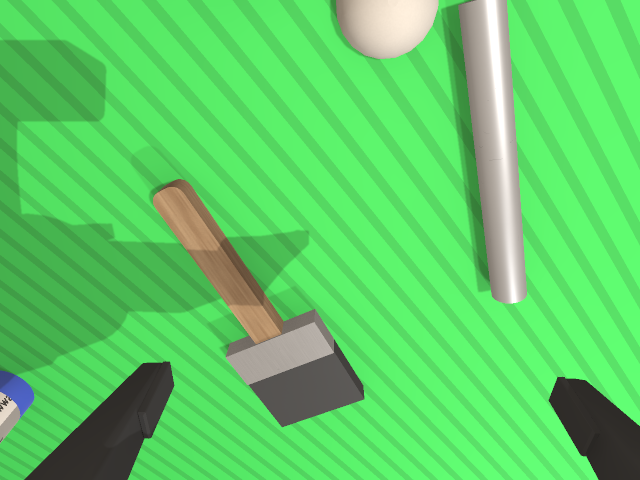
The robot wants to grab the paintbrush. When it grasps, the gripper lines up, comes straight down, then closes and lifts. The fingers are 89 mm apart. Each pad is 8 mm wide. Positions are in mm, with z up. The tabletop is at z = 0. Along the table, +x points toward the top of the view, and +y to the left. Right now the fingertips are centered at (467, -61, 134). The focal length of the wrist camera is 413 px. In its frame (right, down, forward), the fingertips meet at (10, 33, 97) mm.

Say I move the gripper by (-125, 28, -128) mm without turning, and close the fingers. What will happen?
It's held firmly, and lifts cleanly.

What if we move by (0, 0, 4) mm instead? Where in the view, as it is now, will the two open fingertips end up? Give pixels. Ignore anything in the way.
(166, 387) and (561, 402)
